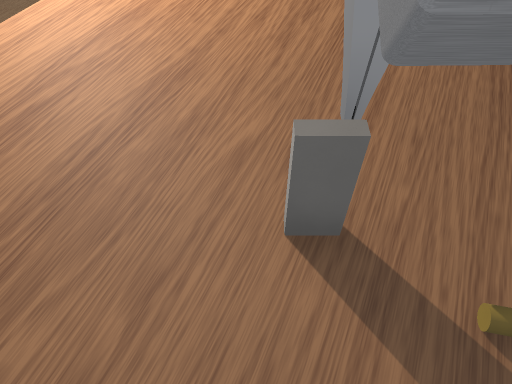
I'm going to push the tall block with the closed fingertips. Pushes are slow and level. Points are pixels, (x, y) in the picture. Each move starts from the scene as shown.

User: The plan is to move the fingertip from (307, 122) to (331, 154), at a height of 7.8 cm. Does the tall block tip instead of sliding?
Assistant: Yes

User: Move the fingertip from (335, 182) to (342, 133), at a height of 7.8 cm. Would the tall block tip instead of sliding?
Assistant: Yes
